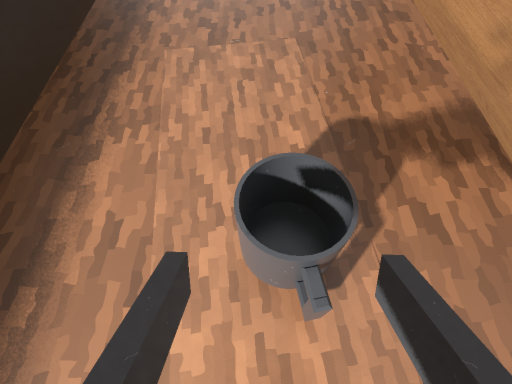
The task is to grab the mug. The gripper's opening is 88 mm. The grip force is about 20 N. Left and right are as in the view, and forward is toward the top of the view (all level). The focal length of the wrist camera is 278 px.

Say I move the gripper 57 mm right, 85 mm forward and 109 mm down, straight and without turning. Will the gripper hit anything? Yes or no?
Yes
